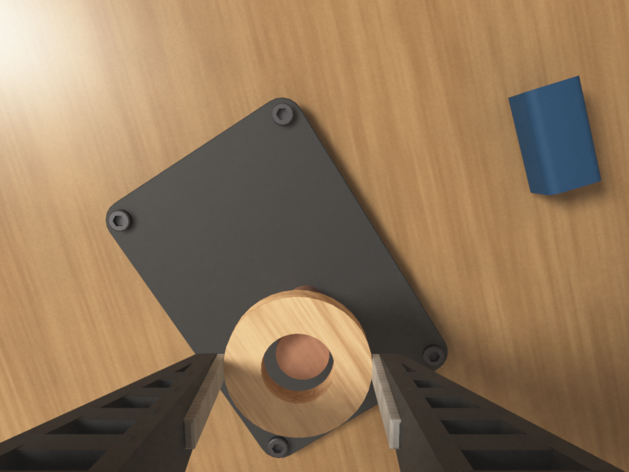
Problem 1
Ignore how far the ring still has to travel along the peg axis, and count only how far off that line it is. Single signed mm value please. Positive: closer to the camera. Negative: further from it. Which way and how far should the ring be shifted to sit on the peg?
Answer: 0.9
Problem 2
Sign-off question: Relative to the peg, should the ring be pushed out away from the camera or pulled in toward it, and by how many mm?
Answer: In toward the camera, 0.9 mm
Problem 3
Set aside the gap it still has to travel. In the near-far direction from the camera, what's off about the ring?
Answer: It's too far from the camera.
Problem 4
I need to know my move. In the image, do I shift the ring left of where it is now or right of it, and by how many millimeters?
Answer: Right of it, 0.8 mm
